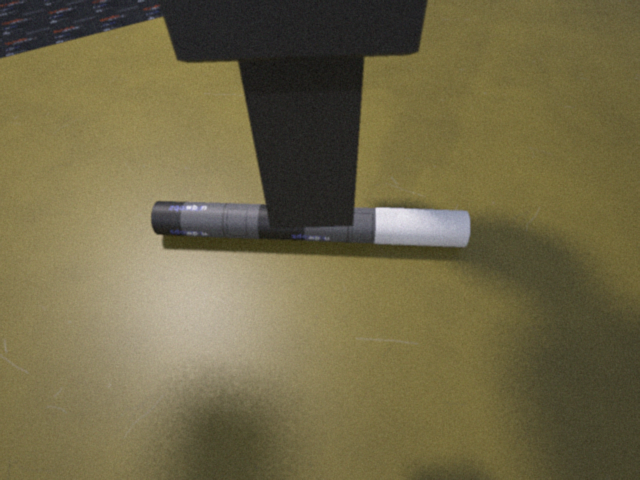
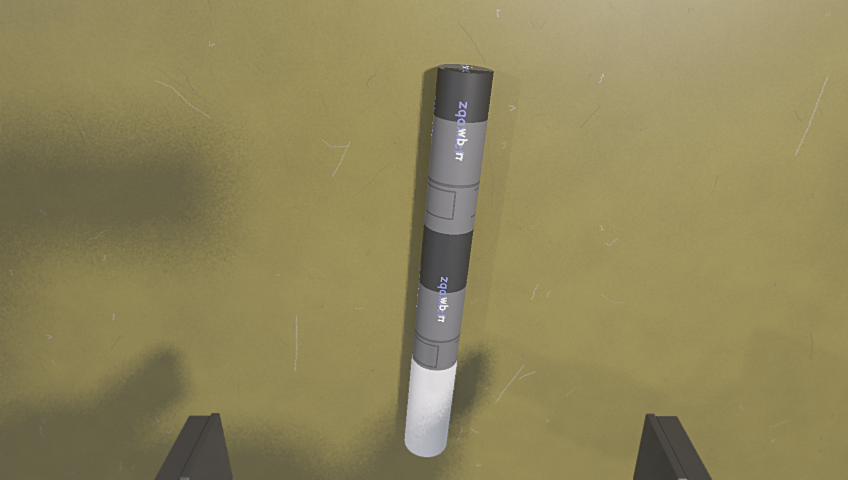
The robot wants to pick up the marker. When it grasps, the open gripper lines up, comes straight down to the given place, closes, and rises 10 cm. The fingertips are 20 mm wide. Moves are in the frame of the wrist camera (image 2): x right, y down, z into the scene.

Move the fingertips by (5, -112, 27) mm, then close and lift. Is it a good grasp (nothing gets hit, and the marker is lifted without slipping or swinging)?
No.
